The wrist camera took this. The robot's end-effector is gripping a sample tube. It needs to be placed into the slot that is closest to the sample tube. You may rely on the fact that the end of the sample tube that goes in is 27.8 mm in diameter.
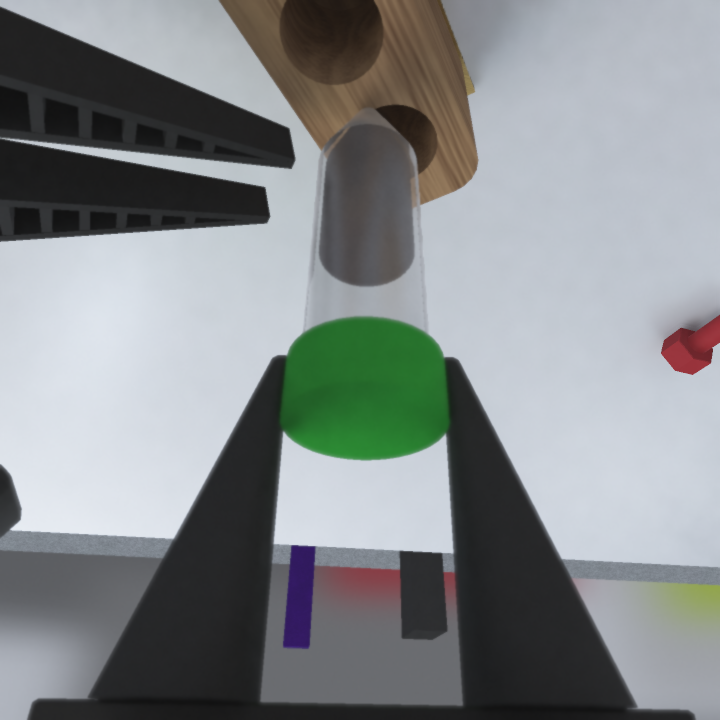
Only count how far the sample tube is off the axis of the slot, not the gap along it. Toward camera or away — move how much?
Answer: 10.9 mm away from the camera.

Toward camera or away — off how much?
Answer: 10.9 mm toward the camera.

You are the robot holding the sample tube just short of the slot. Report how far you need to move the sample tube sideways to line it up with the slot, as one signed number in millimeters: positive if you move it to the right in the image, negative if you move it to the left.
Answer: +7.9 mm

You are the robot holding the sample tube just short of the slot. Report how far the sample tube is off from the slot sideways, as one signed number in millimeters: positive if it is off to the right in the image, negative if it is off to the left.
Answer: -7.9 mm
